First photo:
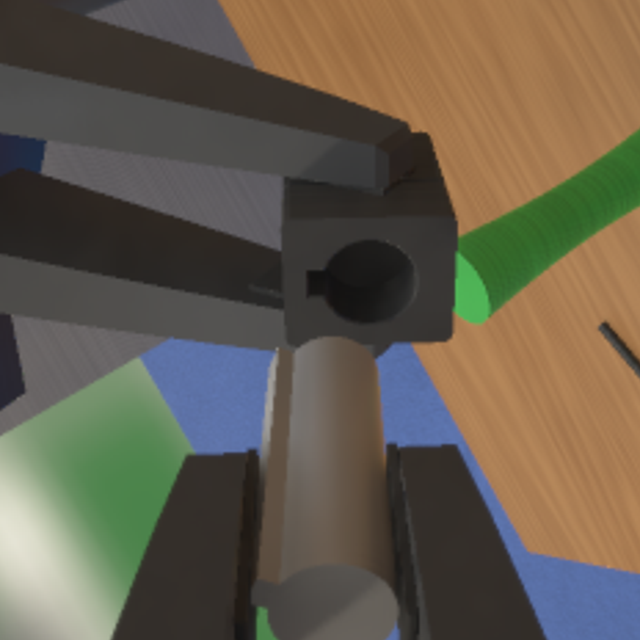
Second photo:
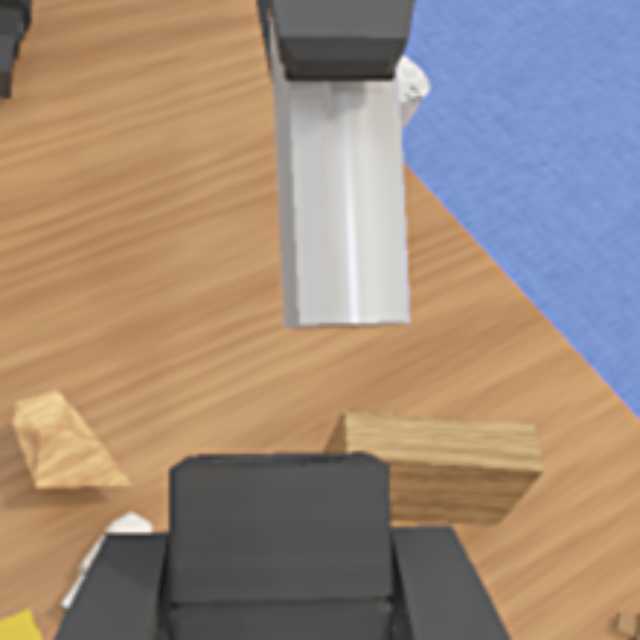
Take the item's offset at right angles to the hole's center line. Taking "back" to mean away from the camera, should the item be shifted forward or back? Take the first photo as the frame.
forward
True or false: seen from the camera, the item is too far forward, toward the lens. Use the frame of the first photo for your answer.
False
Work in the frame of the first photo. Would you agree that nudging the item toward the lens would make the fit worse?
No
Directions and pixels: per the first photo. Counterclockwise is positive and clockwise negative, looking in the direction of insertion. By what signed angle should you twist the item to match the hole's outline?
+23°
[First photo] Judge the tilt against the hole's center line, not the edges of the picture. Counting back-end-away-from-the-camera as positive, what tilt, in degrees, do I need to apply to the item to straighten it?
2 degrees
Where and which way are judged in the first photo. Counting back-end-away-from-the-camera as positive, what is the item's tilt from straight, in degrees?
-2 degrees
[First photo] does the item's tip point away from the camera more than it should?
yes
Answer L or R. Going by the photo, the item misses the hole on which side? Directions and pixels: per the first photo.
L
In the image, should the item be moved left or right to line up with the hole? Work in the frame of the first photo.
Right
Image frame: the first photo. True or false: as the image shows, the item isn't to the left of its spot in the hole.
False
